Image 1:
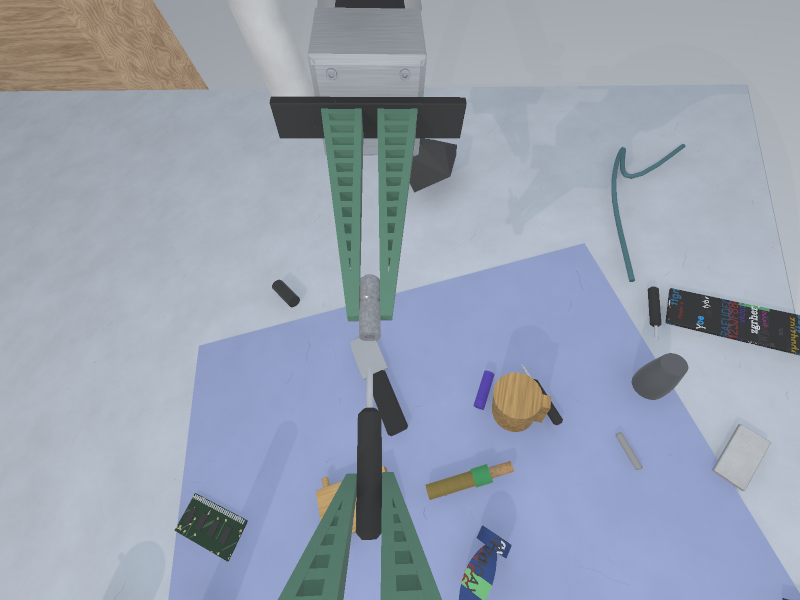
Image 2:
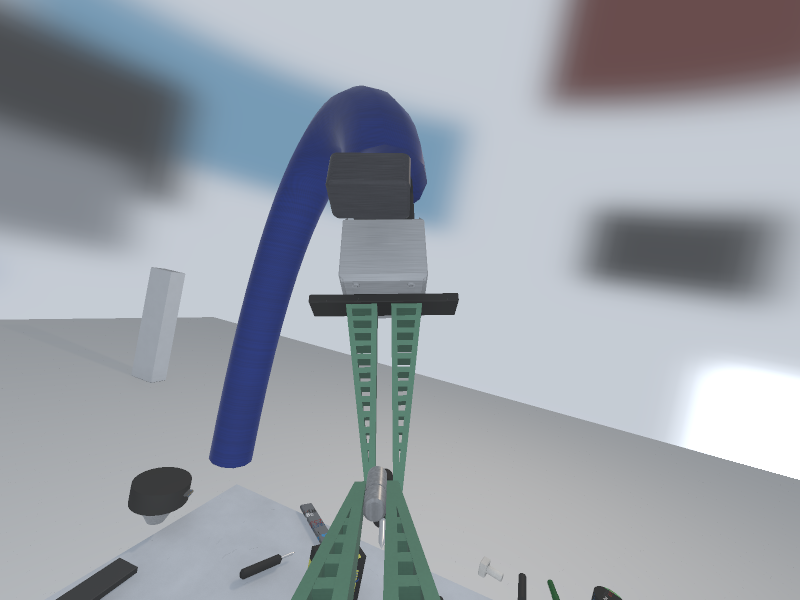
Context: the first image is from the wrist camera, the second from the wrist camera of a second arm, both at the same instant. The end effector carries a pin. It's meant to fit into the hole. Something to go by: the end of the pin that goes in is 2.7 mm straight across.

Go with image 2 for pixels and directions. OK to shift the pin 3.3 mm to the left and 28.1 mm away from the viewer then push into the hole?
Not yet. That move goes the wrong way. Shift the pin 3.3 mm to the left and 28.1 mm toward the viewer. Then slide it straight in.
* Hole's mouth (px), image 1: x=369, y=336
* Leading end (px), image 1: x=369, y=365
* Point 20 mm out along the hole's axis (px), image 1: x=369, y=394
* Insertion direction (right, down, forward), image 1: [-0.04, -0.87, 0.49]
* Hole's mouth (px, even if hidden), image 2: x=377, y=475
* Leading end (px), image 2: x=381, y=548
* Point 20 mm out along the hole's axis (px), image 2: x=379, y=454
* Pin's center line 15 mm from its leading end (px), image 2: x=382, y=524
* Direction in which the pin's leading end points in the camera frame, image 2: [0.02, -0.01, -1.00]
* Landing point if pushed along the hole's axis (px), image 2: x=381, y=548
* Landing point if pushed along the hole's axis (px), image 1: x=369, y=364
